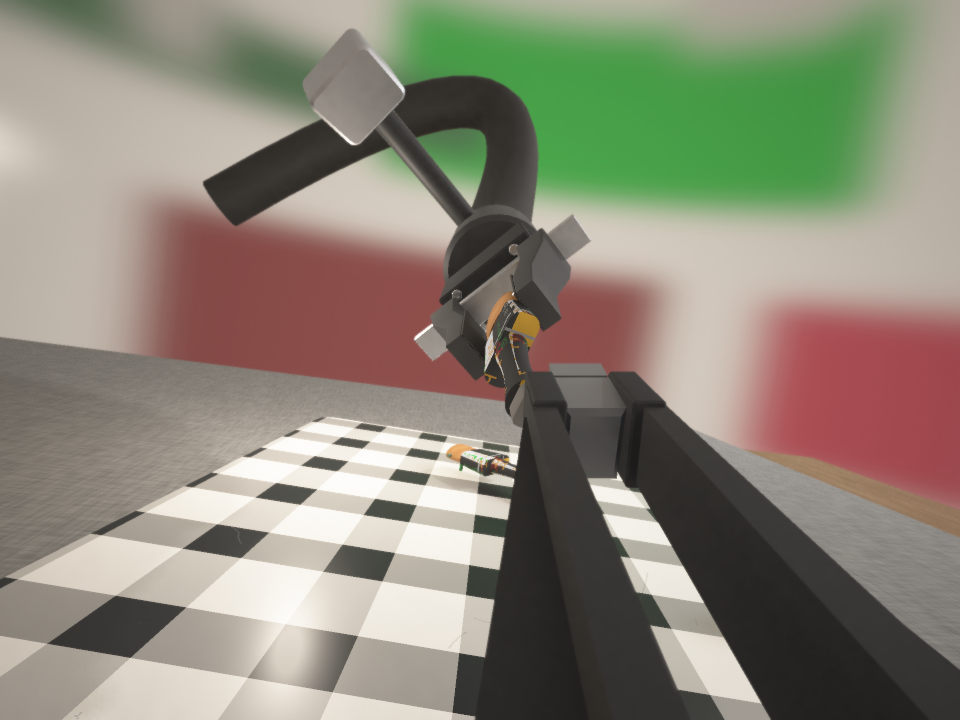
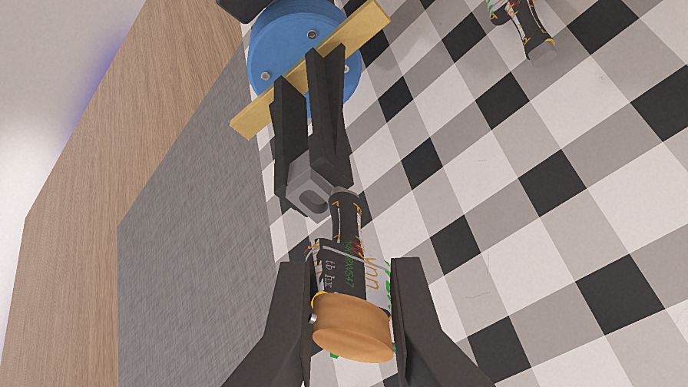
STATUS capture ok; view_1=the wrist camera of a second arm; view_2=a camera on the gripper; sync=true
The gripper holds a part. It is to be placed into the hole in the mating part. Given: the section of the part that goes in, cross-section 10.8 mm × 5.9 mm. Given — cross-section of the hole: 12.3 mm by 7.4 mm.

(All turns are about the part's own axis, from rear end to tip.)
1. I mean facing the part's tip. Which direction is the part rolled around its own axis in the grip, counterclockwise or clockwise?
Counterclockwise
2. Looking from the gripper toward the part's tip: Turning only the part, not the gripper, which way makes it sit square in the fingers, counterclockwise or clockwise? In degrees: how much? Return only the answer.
Counterclockwise, 29°
